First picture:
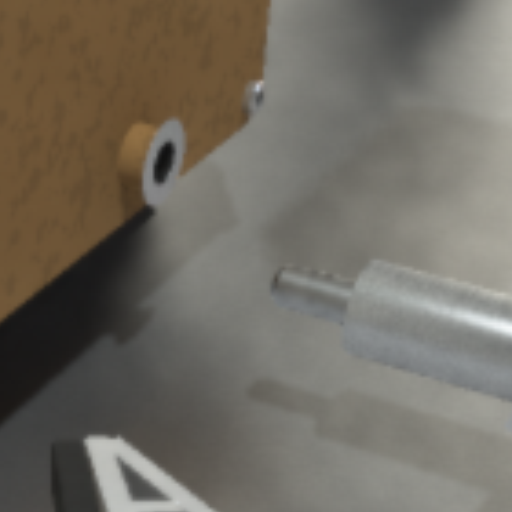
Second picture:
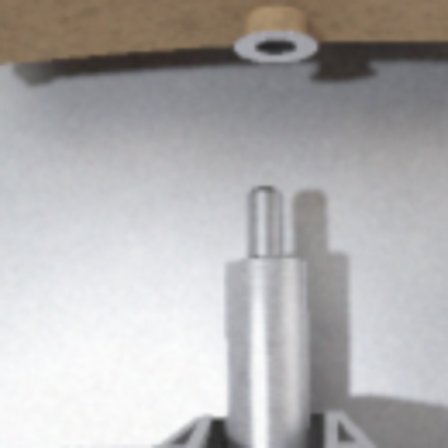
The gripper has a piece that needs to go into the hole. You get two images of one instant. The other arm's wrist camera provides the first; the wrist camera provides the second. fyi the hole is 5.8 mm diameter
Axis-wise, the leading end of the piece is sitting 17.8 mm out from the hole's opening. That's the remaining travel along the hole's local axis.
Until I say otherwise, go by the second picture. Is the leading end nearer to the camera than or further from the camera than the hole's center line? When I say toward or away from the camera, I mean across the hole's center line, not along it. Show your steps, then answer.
The second picture: leading end at (264, 189), hole at (276, 47)
The first picture: leading end at (277, 283), hole at (163, 162)
Let g be the gap along the axis, d the offset away from the second picture's camera, and s the offset to the right in the second picture
s ≈ -1.7 mm
In the second picture it looks 20.7 mm out along the axis: 0.92 g + 0.39 d = 20.7
In the first picture it looks 10.9 mm across the axis (down is positive): 0.92 d - 0.39 s = 10.9
Solving: g = 17.8 mm, d = 11.1 mm
Answer: Further
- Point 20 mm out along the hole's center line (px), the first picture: (311, 200)
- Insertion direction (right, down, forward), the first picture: [-0.82, -0.28, 0.50]
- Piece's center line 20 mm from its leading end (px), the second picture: (266, 326)
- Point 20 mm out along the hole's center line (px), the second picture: (277, 185)
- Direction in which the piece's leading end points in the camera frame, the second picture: [-0.02, -1.00, 0.02]
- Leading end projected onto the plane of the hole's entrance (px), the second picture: (263, 75)
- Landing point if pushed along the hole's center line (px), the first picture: (149, 247)
